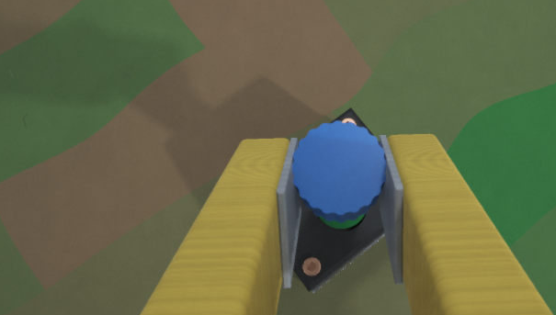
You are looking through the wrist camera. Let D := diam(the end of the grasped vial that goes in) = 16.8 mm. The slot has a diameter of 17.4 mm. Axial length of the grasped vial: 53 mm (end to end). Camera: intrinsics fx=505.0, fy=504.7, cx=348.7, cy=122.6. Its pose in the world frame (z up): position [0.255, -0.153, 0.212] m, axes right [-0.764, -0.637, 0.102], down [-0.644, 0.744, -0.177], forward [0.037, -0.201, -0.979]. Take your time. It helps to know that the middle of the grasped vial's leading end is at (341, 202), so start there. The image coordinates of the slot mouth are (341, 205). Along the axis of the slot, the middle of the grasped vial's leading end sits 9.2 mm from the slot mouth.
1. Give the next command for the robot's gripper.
It's lined up and straight, so push it straight in.

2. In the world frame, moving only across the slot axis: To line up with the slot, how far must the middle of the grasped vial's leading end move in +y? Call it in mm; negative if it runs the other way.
0

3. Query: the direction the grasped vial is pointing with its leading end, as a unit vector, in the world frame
[-0.15, 0.03, -0.99]

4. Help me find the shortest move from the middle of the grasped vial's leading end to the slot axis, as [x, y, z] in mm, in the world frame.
[0.2, -0.2, 0.0]

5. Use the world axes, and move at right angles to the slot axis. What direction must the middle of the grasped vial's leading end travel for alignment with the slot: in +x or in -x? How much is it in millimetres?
0 mm
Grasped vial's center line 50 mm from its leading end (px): (339, 169)
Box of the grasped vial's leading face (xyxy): [317, 178, 365, 226]
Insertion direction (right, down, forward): [-0.01, 0.30, 0.95]
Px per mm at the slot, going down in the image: 3.0
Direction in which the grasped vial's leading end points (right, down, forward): [-0.01, 0.30, 0.95]
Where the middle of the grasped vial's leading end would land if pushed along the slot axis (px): (341, 206)
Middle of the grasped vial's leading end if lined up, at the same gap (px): (341, 201)
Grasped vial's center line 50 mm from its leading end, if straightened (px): (339, 169)
